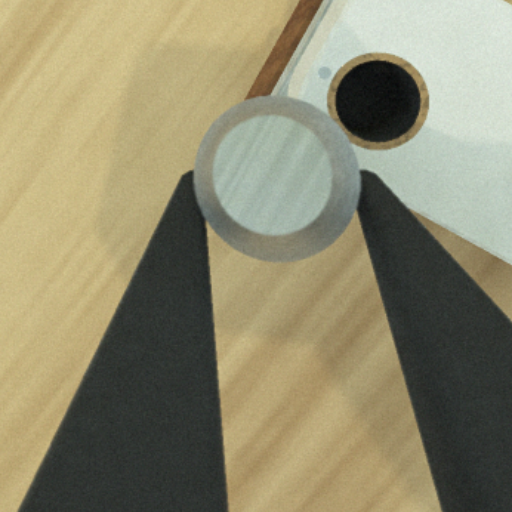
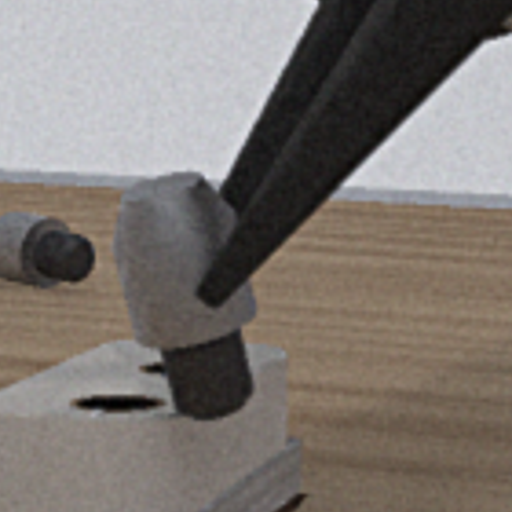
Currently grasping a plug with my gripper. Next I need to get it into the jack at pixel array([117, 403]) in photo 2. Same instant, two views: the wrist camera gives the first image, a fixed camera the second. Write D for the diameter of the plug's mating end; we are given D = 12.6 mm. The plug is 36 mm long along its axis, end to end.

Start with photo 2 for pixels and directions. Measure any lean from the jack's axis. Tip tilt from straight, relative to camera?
10° away from the camera.
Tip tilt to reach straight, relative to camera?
10° toward the camera.
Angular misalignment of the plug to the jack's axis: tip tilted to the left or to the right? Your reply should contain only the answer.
Right
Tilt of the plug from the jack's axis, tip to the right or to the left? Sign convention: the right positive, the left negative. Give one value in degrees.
14
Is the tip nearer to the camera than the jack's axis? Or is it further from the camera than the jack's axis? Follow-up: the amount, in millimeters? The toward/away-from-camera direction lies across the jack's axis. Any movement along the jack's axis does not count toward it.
12.1 mm nearer
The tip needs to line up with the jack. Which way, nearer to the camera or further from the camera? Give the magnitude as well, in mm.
12.1 mm further
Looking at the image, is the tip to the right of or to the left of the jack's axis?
Right
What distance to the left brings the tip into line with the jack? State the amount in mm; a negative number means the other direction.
15.5
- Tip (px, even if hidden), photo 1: (283, 182)
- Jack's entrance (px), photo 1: (377, 101)
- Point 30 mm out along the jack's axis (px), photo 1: (442, 134)
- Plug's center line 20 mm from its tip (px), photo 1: (277, 178)
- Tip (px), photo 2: (217, 408)
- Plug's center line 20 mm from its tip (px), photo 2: (186, 286)
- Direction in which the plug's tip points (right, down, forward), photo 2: [0.27, 0.88, 0.39]
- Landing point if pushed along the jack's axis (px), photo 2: (217, 418)
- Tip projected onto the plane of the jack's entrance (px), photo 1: (282, 180)
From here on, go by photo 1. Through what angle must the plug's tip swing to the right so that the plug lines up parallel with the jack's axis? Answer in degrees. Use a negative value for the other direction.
-7
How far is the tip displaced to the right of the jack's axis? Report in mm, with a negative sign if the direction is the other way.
-14.6
